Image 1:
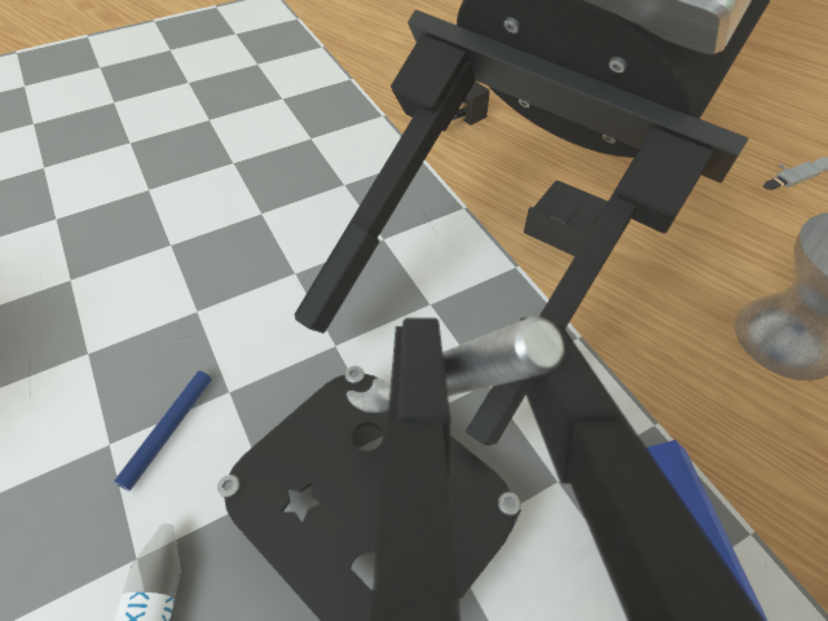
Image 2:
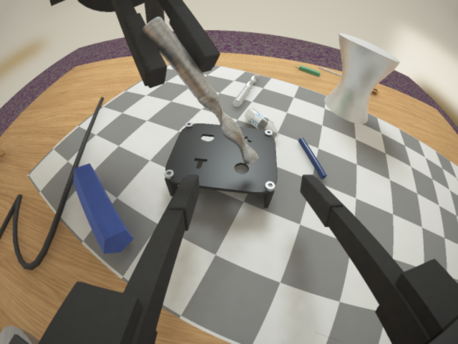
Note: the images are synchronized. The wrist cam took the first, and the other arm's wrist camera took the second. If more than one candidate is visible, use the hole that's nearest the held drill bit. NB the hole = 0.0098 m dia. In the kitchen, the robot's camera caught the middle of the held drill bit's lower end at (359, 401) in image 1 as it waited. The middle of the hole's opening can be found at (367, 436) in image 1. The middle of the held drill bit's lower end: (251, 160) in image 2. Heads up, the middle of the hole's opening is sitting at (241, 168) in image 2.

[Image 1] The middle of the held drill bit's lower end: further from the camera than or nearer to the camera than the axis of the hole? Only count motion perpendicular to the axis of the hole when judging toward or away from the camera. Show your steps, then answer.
Image 1: lower end at (359, 401), hole at (367, 436)
Image 2: lower end at (251, 160), hole at (241, 168)
Let g be the gap along the axis, d the offset away from image 1's camera, and s the offset to the right in image 1
s ≈ -0.7 mm
In image 1 it looks 10.7 mm out along the axis: 0.43 g + 0.9 d = 10.7
In image 2 it looks 5.6 mm out along the axis: 0.65 g - 0.44 d - 0.62 s = 5.6
Solving: g = 12.1 mm, d = 6.1 mm
=> further
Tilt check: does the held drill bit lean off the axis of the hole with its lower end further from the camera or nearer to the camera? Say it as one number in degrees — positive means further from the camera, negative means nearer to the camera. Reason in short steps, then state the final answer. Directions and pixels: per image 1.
Lower end at (359, 401)
50 mm back along its center line: (429, 379)
If it were straight, that would be at (343, 298)
The difference has a component of 74.3 px nearer to the camera
At about 3.57 px/mm, that's 74.3 / 3.57 = 20.8 mm
Its top leans asin(20.8 / 50) = 25° that way, so its lower end points further from the camera
=> 25
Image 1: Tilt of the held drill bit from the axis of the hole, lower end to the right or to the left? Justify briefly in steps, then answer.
Lower end at (359, 401)
50 mm back along its center line: (429, 379)
If it were straight, that would be at (343, 298)
The difference has a component of 71.7 px to the right
At about 4.33 px/mm, that's 71.7 / 4.33 = 16.6 mm
Its top leans asin(16.6 / 50) = 19° that way, so its lower end points to the left
=> left
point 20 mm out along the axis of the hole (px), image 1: (362, 406)
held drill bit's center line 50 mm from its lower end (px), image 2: (205, 94)
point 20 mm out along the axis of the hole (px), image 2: (244, 146)
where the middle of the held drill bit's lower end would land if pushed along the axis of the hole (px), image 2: (249, 172)
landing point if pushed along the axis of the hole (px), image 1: (362, 419)
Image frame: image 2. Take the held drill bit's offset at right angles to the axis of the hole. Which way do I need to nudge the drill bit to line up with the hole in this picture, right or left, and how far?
Left, 5.5 mm
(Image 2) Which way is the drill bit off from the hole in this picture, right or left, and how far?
Right, 5.5 mm
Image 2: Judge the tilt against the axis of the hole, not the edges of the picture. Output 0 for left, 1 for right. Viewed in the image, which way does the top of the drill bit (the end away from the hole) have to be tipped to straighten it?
1
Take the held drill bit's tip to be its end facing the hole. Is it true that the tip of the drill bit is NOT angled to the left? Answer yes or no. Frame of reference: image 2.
yes
